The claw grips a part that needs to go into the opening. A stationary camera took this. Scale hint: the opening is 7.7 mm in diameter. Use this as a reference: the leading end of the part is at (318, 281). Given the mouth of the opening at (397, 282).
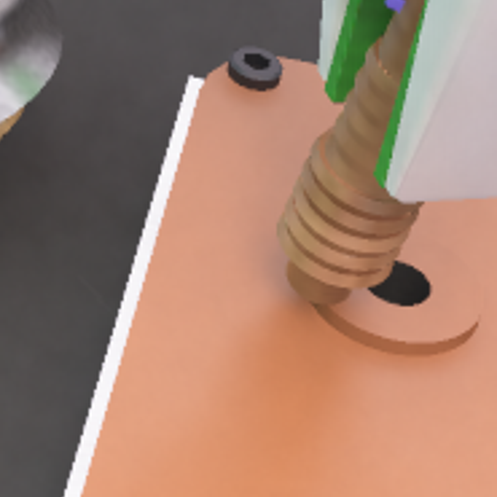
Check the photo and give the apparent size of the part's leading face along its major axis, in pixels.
70 px

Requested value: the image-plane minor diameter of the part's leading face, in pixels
44 px

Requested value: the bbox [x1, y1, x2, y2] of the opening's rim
[362, 259, 431, 306]

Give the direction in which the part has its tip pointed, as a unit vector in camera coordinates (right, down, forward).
[-0.42, 0.66, 0.62]

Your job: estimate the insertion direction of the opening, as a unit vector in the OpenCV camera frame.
[-0.32, 0.72, 0.61]

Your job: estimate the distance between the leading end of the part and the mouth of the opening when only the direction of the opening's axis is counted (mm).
0.6 mm

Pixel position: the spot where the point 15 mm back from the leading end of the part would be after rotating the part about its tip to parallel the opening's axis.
(350, 172)

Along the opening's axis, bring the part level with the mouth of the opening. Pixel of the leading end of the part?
(316, 285)

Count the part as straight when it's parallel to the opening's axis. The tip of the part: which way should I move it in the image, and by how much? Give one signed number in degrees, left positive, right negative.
-7°

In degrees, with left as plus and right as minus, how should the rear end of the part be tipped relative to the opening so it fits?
+7°

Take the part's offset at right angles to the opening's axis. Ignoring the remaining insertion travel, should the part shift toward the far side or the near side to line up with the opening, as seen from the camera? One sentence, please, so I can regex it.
It should shift toward the far side.

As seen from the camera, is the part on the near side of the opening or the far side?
near
